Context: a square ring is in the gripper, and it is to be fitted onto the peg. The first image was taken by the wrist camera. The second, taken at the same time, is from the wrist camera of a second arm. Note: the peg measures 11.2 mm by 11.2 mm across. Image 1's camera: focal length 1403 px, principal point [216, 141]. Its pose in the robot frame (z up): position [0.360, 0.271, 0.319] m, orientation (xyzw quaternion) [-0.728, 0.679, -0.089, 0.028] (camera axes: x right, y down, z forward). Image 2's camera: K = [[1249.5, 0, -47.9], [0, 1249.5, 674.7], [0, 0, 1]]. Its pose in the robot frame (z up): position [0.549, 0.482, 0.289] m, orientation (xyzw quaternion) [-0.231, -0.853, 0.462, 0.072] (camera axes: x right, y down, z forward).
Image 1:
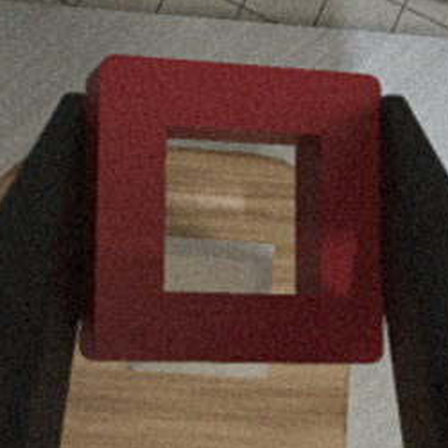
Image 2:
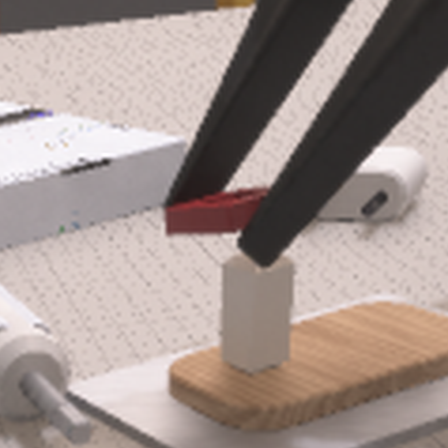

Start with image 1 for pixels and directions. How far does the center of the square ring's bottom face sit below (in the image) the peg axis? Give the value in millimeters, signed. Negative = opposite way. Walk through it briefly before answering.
Leading end at [221, 218], peg at [206, 305]
Gap along the axis ≈ 8.0 mm
Pushed straight on, it lands at [212, 229]
Its miss has a component of 76.1 px up in the image
Scale that way ≈ 12.09 px/mm
Offset = 76.1 / 12.09 = 6.3 mm
Answer: -6.3
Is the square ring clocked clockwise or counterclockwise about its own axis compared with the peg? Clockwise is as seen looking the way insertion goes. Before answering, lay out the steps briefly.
Across its leading end, its midline runs from [220, 363] to [222, 79]
Matched to the peg, that would run from [213, 363] to [229, 79]
So it's rolled about 3° counterclockwise
Answer: counterclockwise
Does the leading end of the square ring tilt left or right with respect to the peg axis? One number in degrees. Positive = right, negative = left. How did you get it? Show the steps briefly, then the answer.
Leading end at [221, 218]
10 mm back along its center line: [264, 203]
If it were straight, that would be at [235, 203]
The difference has a component of 29.0 px right
At about 14.04 px/mm, that's 29.0 / 14.04 = 2.1 mm
Its back end leans asin(2.1 / 10) = 12° that way, so its leading end points left
Answer: -12
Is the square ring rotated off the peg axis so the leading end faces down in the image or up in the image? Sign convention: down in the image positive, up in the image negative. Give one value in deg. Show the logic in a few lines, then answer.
Leading end at [221, 218]
10 mm back along its center line: [264, 203]
If it were straight, that would be at [235, 203]
The difference has a component of 0.7 px up in the image
At about 14.04 px/mm, that's 0.7 / 14.04 = 0.0 mm
Its back end leans asin(0.0 / 10) = 0° that way
Answer: 0
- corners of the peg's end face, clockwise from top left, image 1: [162, 254], [255, 261], [250, 355], [155, 349]
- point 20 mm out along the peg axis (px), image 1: [231, 291]
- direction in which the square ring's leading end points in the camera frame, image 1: [-0.30, 0.16, 0.94]
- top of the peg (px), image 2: [259, 255]
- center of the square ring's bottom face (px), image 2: [237, 223]
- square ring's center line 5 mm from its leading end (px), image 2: [234, 199]
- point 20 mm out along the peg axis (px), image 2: [263, 159]
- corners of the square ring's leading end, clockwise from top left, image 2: [164, 236], [242, 214], [312, 210], [231, 234]
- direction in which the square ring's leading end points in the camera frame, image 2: [0.20, 0.89, 0.40]
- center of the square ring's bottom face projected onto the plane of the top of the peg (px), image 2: [235, 261]
